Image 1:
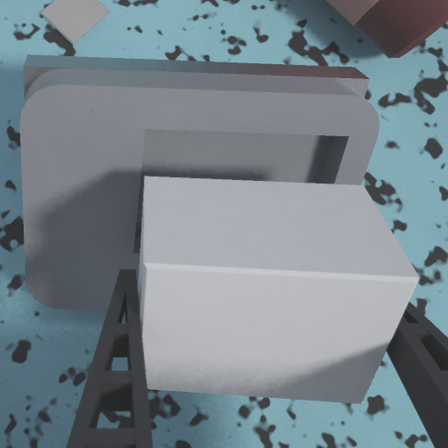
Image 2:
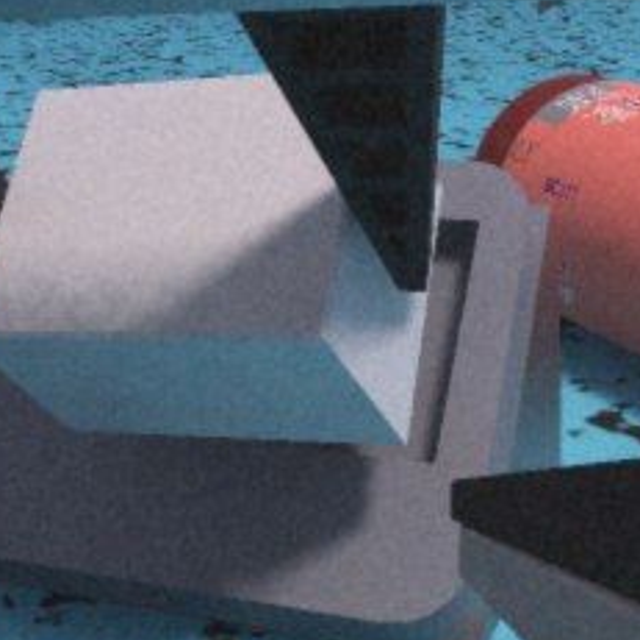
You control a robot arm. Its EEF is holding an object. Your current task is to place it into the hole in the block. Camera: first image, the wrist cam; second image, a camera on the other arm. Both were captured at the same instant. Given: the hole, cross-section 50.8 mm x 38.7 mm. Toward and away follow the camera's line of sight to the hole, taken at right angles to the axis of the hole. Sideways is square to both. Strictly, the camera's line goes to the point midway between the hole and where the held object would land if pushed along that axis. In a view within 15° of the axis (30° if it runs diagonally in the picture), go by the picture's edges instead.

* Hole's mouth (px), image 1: [234, 198]
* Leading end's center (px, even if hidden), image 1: [240, 241]
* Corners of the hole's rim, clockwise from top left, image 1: [145, 129], [349, 136], [310, 258], [133, 253]
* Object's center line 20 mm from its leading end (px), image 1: [253, 300]
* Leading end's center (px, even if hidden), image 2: [257, 313]
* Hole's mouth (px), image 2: [290, 322]
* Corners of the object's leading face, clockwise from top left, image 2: [135, 206], [438, 196], [403, 442], [78, 427]
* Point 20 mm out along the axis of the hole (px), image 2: [251, 251]
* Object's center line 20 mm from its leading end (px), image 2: [200, 244]
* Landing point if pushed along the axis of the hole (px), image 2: [280, 353]
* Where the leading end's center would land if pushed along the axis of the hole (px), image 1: [229, 215]
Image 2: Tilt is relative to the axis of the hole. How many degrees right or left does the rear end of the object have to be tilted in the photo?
5° right.
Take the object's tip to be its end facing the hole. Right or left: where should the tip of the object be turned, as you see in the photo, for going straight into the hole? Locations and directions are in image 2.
left
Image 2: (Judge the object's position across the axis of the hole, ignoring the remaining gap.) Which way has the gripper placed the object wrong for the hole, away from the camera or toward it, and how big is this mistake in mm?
Toward the camera, 3.8 mm.
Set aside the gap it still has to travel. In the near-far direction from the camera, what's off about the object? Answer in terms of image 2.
It's too near the camera.
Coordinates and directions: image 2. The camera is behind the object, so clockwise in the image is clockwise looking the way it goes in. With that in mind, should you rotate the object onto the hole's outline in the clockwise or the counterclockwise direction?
Rotate it in the clockwise direction.
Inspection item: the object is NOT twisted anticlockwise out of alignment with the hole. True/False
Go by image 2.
False
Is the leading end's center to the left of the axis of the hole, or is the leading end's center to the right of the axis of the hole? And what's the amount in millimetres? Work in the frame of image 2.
3.6 mm left
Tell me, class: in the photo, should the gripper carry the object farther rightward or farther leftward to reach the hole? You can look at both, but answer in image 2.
It should carry it farther rightward.
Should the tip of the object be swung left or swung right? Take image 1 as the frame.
It should be swung left.
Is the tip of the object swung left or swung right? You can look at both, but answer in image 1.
It's swung right.
